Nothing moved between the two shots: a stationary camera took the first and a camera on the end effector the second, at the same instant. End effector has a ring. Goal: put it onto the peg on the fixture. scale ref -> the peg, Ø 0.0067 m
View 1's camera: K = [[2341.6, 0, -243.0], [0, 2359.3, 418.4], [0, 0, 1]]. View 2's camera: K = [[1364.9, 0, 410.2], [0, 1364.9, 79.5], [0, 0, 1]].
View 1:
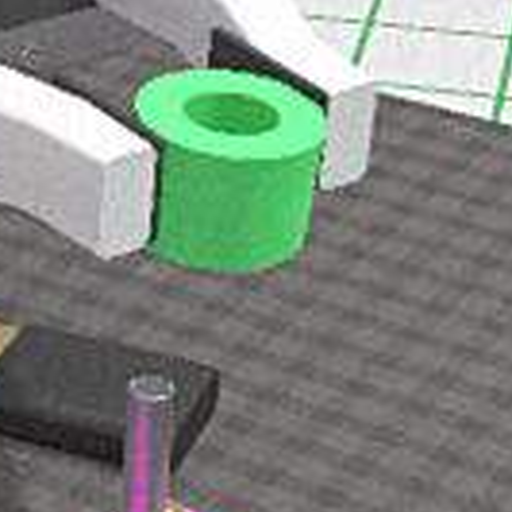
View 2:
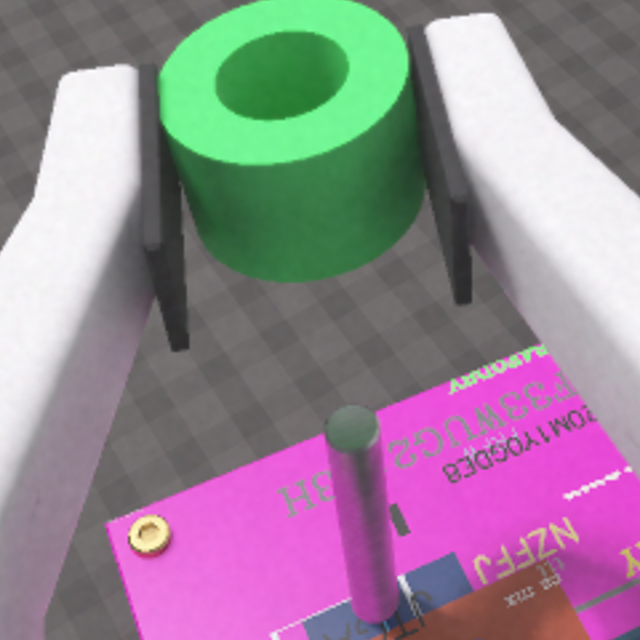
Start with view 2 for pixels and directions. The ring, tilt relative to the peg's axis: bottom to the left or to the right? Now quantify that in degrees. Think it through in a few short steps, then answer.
Bottom at [309, 193]
10 mm back along its center line: [293, 125]
If it were straight, that would be at [300, 128]
The difference has a component of 6.4 px to the left
At about 9.97 px/mm, that's 6.4 / 9.97 = 0.6 mm
Its tail end leans asin(0.6 / 10) = 3° that way, so its bottom points to the right
Answer: Right, 3 degrees

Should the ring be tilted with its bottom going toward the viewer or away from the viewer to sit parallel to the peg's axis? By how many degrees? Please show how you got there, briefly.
If it were straight, the ring would be seen about 42° from end-on
It's seen about 45° from end-on
Its tail end leans 45 - 42 = 3° away from the viewer, so its bottom points toward the viewer
Answer: Away, 3 degrees

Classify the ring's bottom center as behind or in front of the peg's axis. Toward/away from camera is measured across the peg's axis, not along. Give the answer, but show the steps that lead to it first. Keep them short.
View 2: bottom at [309, 193], peg at [351, 427]
View 1: bottom at [211, 225], peg at [151, 386]
Let g be the gap along the axis, d the offset away from view 2's camera, and s the offset to the right in view 2
s ≈ -1.1 mm
In view 2 it looks 24.3 mm out along the axis: 0.53 g + 0.85 d + 0.01 s = 24.3
In view 1 it looks 22.2 mm out along the axis: 0.85 g - 0.42 d - 0.32 s = 22.2
Solving: g = 30.5 mm, d = 9.6 mm
Answer: Behind

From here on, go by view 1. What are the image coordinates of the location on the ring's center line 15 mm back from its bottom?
[228, 125]

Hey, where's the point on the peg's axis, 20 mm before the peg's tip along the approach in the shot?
[159, 265]

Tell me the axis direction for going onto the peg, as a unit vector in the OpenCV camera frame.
[0.04, 0.84, 0.54]

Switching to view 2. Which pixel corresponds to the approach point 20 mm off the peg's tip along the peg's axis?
[338, 324]

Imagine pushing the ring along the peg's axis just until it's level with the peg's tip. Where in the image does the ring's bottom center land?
[333, 359]

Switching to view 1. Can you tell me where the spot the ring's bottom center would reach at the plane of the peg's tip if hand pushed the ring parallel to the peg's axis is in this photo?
[197, 414]

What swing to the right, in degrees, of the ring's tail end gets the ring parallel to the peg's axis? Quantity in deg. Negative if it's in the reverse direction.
-5
